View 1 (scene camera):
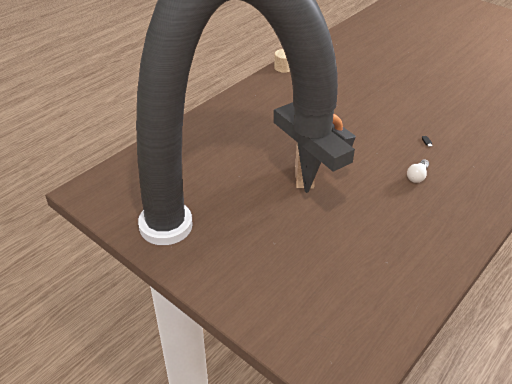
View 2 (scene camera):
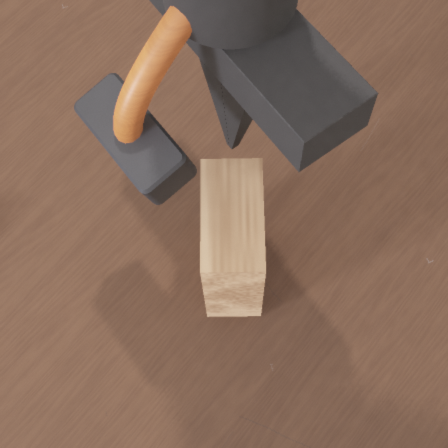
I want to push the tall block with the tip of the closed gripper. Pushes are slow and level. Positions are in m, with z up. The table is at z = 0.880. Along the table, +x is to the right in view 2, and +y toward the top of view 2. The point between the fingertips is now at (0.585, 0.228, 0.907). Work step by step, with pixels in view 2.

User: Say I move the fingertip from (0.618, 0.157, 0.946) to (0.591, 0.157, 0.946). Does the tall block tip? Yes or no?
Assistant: Center of mass: (232, 243)
Path: (293, 225) to (245, 226)
The push is 0.066 m up, and the edge of the base is 0.017 m past the center of mass.
Tipping takes table friction over about 0.3, and most tables have more.
Answer: Yes
